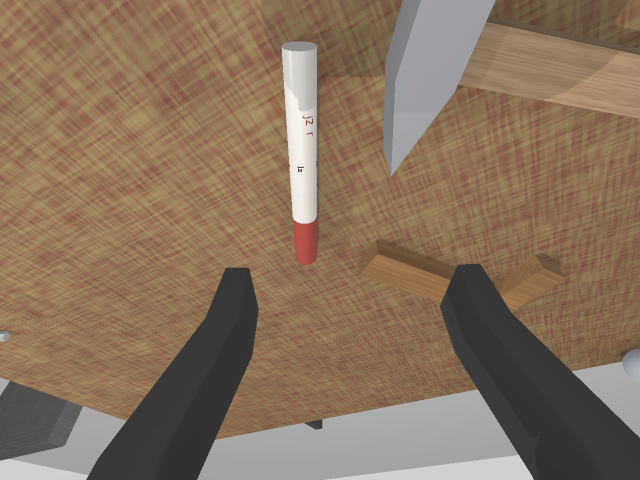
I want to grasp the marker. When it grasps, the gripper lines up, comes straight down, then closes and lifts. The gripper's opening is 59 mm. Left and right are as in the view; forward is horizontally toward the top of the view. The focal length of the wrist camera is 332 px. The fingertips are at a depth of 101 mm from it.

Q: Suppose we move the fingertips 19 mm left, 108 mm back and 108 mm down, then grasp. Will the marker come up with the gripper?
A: Yes

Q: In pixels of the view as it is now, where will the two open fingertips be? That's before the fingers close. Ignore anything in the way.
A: (266, 262) and (343, 261)

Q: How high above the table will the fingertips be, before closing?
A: 7 mm
